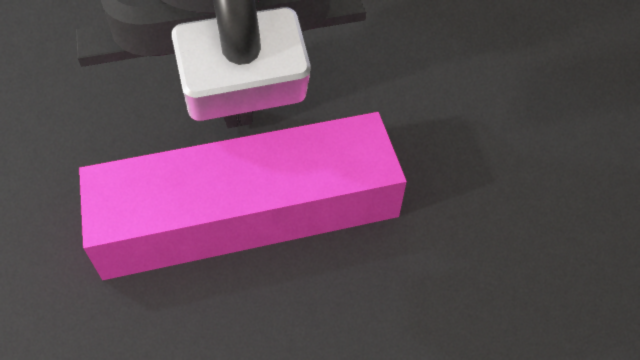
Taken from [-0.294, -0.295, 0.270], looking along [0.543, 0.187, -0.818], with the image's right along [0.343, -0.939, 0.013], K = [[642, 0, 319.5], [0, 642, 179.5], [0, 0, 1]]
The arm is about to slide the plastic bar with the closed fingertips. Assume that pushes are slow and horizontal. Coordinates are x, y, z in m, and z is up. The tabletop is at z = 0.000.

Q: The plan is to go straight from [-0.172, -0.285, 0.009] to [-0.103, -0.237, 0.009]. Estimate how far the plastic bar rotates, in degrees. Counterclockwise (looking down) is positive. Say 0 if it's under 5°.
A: 33
